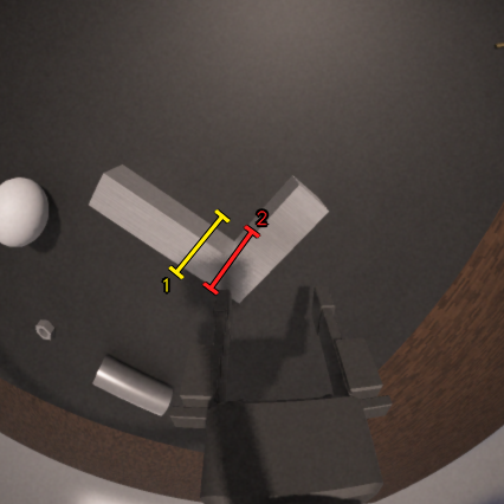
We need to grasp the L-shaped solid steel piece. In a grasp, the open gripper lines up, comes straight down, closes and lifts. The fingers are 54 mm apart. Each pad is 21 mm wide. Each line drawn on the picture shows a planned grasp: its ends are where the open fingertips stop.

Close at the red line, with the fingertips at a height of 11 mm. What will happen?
A finger hits the L-shaped solid steel piece on the way in.
